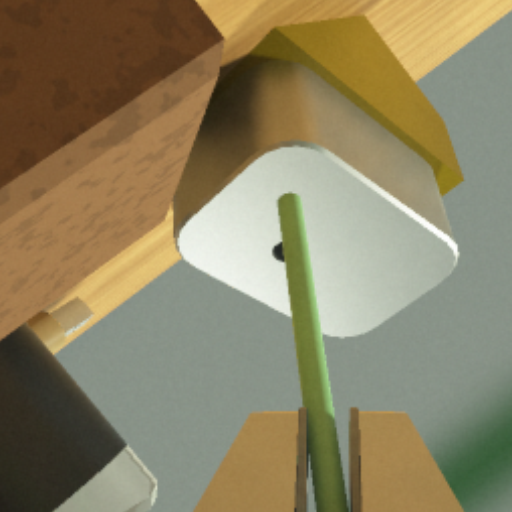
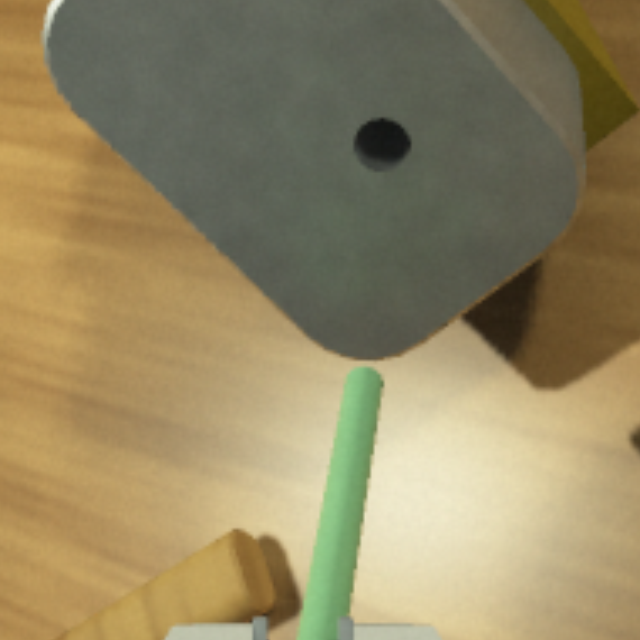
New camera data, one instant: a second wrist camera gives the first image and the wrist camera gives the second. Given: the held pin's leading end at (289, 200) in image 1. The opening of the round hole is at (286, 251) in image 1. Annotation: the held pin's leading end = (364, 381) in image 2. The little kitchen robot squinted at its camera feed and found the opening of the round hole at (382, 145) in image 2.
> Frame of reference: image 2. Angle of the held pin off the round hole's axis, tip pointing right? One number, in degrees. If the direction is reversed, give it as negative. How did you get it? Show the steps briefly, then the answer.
Tip at (364, 381)
30 mm back along its center line: (333, 564)
If it were straight, that would be at (330, 564)
The difference has a component of 3.4 px right
At about 11.34 px/mm, that's 3.4 / 11.34 = 0.3 mm
Its tail end leans asin(0.3 / 30) = 1° that way, so its tip points left
Final answer: -1
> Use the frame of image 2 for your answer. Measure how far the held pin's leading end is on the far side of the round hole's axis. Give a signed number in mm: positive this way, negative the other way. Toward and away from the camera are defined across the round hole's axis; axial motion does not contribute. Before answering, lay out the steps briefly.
Image 2: tip at (364, 381), round hole at (382, 145)
Image 1: tip at (289, 200), round hole at (286, 251)
Let g be the gap along the axis, d the offset away from image 2's camera, and s the offset to the right in image 2
s ≈ 3.0 mm
In image 2 it looks 23.7 mm out along the axis: 0.41 g + 0.91 d - 0.02 s = 23.7
In image 1 it looks -8.1 mm out along the axis: 0.73 g - 0.67 d - 0.14 s = -8.1
Solving: g = 9.5 mm, d = 21.8 mm
Final answer: 21.8
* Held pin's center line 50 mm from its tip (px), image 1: (326, 469)
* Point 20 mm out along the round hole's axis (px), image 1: (298, 333)
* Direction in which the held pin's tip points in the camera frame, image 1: [-0.12, -0.79, 0.60]
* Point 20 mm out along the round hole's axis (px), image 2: (362, 237)
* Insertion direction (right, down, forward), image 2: [0.13, -0.61, 0.78]
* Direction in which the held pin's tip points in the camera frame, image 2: [0.12, -0.61, 0.79]
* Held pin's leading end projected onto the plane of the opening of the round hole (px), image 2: (373, 334)
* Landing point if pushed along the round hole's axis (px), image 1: (283, 162)
